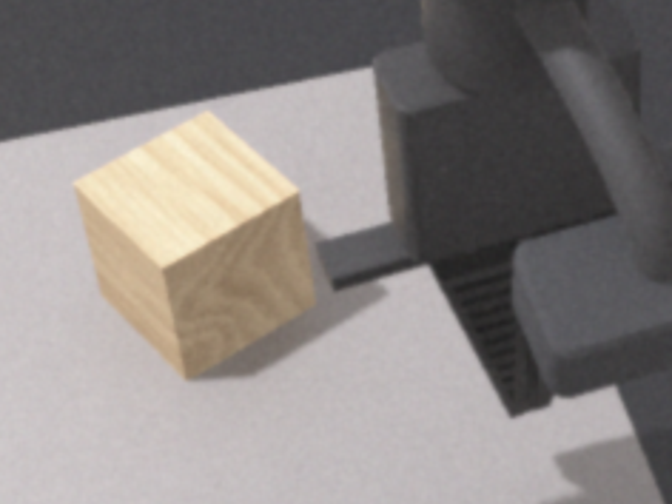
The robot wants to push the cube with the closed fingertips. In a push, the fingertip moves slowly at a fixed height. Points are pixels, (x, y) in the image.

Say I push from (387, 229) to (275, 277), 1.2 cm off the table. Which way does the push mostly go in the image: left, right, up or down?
left

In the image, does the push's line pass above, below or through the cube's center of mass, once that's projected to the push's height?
Below it

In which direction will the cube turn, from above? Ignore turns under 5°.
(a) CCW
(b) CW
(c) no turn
b
